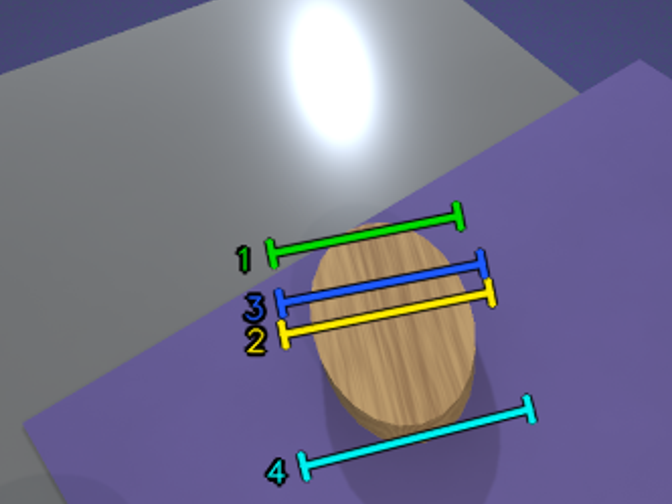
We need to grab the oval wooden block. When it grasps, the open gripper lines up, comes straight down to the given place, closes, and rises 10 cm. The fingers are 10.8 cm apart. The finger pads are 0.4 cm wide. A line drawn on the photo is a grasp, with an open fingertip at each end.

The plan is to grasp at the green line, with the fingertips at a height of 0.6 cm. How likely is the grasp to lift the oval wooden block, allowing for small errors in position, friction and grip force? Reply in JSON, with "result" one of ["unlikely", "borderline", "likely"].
{"result": "unlikely"}
